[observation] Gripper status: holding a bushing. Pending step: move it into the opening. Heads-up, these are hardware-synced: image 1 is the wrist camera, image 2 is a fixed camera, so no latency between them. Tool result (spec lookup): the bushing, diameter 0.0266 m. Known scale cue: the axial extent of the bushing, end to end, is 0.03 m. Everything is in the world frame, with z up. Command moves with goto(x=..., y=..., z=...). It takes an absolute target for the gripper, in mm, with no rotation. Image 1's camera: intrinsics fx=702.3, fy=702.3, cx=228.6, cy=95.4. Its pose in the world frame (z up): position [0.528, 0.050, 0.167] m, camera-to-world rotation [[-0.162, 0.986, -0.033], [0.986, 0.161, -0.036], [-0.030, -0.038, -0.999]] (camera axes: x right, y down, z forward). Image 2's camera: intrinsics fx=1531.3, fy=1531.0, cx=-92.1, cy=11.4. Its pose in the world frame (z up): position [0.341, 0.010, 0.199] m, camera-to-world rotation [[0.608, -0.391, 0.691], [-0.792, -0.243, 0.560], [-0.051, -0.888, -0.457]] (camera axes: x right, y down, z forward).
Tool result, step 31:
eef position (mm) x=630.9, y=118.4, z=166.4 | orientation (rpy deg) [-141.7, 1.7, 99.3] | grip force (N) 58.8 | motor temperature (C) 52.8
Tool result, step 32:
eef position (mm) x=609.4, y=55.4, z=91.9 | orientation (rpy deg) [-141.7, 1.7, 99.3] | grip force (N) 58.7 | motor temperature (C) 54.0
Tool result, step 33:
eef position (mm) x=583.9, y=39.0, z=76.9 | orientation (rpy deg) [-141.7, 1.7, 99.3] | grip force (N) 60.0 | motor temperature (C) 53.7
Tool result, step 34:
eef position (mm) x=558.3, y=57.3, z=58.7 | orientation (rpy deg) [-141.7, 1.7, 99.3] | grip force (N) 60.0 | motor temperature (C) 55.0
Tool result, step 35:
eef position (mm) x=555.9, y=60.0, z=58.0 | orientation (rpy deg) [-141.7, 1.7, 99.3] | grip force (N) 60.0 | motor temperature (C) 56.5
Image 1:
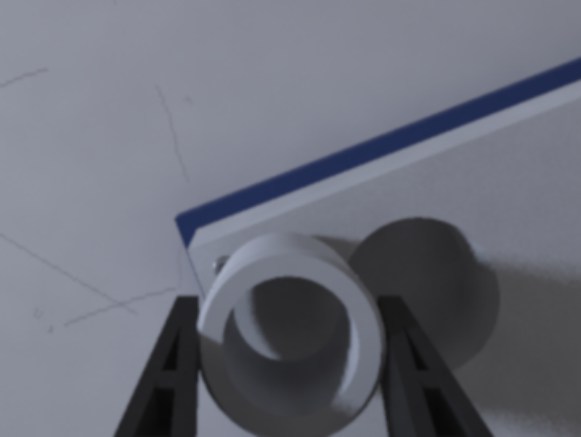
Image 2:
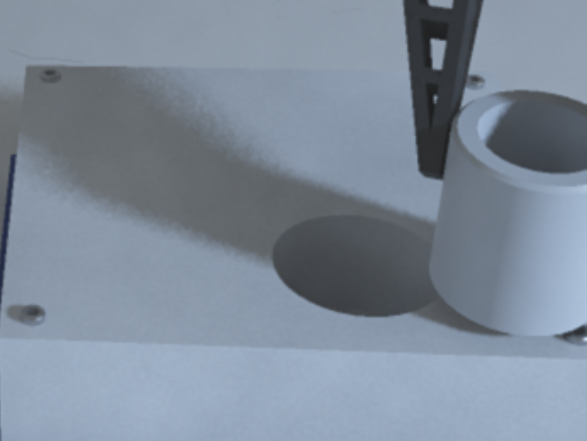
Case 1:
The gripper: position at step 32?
x=609.4, y=55.4, z=91.9
